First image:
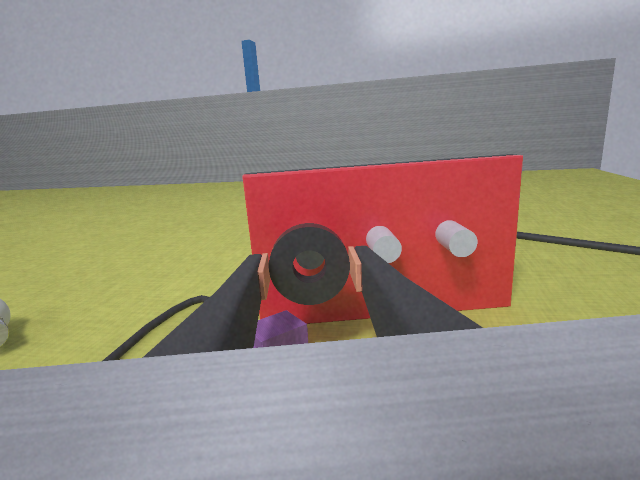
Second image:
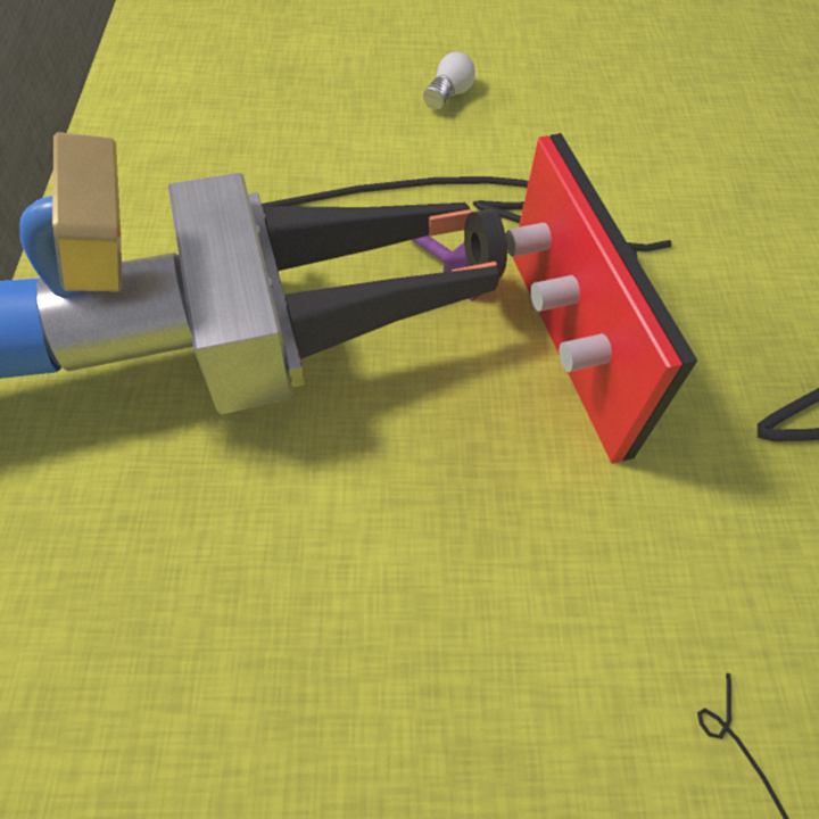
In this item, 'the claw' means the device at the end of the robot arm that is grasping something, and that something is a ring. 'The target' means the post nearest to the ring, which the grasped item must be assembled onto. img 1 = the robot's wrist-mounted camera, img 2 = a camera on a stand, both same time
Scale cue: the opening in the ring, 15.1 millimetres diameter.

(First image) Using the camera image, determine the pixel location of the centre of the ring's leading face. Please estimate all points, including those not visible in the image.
(309, 260)
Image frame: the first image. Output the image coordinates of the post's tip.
(310, 255)
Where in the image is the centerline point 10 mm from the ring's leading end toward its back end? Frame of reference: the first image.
(309, 266)
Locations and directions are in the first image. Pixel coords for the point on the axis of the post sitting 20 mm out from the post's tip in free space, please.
(311, 270)
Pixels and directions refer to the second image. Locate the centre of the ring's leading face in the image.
(494, 244)
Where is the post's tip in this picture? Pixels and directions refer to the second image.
(510, 243)
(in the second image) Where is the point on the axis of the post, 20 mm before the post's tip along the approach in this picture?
(474, 250)
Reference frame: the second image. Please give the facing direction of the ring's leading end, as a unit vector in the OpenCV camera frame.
[0.96, -0.18, 0.22]
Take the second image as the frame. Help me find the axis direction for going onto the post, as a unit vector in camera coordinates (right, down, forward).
[0.96, -0.22, 0.16]
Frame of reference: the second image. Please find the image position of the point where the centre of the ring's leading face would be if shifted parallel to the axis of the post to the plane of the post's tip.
(510, 241)
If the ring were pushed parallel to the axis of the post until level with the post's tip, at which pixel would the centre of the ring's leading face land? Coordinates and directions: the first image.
(308, 254)
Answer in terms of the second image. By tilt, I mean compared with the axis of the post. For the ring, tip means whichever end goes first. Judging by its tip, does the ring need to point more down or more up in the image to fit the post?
up
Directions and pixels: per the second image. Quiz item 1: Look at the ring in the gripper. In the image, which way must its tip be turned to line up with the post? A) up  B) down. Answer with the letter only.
A
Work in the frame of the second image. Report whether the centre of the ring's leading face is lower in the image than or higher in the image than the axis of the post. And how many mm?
Higher, 1.0 mm
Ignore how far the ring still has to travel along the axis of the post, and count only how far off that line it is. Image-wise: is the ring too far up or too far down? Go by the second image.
Too far up
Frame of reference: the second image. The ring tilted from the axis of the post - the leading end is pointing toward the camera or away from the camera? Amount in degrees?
Away, 3°
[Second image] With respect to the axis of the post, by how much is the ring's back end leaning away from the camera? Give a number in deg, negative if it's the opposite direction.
-3
